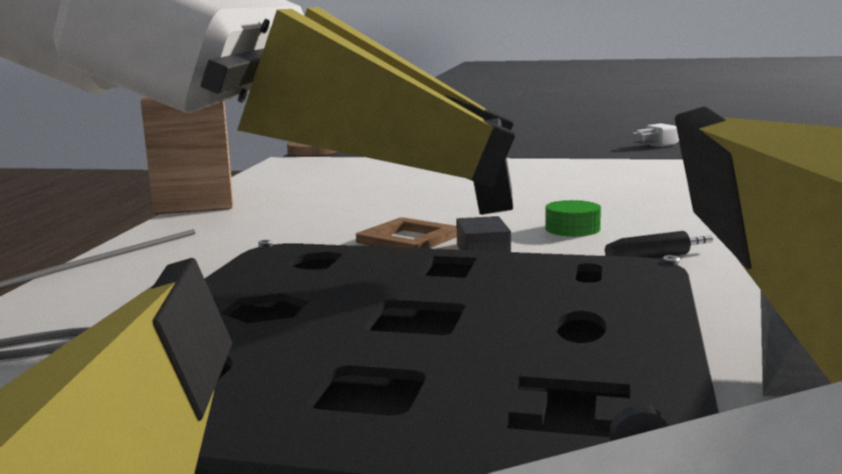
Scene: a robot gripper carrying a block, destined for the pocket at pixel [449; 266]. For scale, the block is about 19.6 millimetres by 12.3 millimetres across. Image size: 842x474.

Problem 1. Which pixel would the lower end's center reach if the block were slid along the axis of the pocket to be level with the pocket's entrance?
(496, 261)
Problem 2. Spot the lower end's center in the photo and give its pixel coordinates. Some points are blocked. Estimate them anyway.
(496, 203)
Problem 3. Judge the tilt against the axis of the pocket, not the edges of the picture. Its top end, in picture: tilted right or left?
left
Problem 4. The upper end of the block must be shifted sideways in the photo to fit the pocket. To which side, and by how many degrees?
Right, 9°
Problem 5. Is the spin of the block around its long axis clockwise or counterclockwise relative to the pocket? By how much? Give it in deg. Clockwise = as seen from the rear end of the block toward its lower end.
Counterclockwise, 8°
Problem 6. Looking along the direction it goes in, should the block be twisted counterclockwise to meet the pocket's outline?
No.
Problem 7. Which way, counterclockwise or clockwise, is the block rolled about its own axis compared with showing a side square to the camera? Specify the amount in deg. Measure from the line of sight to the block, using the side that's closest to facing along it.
Clockwise, 3°
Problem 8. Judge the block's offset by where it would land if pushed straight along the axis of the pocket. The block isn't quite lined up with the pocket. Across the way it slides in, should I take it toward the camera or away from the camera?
toward
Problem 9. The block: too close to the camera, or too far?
Too far
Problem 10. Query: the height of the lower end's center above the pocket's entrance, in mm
22 mm
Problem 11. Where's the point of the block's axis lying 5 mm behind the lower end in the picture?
(494, 190)
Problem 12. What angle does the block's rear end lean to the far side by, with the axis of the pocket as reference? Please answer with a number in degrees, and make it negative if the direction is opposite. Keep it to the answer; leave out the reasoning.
-8
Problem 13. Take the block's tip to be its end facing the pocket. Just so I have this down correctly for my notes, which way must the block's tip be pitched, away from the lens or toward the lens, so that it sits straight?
Toward
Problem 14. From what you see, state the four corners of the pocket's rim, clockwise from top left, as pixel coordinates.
(433, 255), (477, 257), (465, 277), (419, 275)
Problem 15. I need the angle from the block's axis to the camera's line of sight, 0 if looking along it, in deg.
68°
